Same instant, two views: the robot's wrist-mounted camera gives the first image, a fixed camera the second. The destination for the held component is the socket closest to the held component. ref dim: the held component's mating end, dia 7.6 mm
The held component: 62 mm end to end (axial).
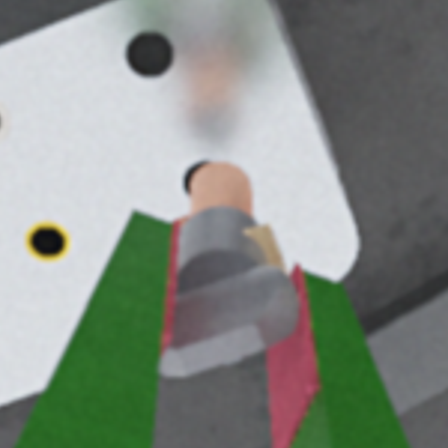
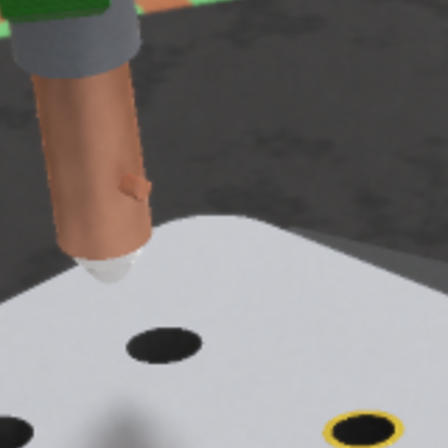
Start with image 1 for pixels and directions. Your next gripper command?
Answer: Swing the held component's back end 4° away from the viewer, pivoting on its tip. Move the held component 2.9 mm to the left and 4.4 mm away from the viewer. Then push it straight in.
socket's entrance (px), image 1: (205, 182)
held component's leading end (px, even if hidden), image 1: (221, 179)
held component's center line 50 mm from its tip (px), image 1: (221, 307)
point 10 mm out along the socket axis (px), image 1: (206, 205)
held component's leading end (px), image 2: (111, 276)
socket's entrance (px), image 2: (164, 345)
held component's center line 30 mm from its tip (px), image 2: (77, 46)
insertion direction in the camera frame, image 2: [-0.02, 0.88, 0.48]
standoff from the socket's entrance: 9.1 mm
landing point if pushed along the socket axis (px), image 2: (118, 345)
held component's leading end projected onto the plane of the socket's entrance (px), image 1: (220, 158)
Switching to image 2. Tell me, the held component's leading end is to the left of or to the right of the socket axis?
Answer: left
